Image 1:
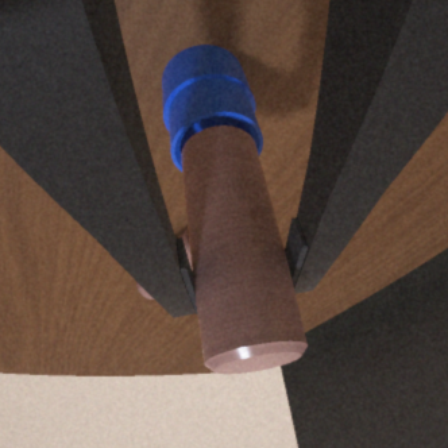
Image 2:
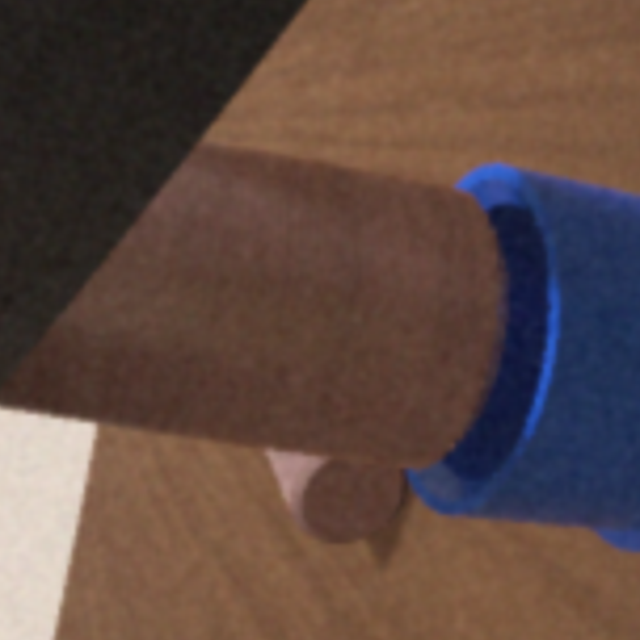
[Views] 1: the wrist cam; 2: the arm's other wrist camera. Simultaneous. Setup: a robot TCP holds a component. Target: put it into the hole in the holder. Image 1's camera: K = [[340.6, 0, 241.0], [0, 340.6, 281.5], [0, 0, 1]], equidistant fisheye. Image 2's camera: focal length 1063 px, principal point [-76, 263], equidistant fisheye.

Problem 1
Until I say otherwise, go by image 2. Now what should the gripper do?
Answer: Move the component 1.0 mm away from the camera. Then guide it straight in.

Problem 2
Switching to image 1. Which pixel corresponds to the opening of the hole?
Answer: [217, 149]

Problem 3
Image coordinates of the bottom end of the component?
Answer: [218, 150]

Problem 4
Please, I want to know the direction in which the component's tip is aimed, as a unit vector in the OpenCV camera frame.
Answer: [-0.16, -0.90, 0.41]

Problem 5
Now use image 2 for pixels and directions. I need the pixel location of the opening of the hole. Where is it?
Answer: [466, 338]

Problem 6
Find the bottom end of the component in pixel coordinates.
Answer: [451, 331]

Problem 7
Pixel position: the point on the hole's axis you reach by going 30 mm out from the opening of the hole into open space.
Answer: [163, 291]

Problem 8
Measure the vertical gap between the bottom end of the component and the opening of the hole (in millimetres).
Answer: 2.2

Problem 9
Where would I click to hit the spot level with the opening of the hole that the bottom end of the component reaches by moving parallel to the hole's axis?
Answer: [471, 334]

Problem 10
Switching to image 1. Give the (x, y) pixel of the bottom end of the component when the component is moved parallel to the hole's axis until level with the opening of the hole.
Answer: [217, 146]
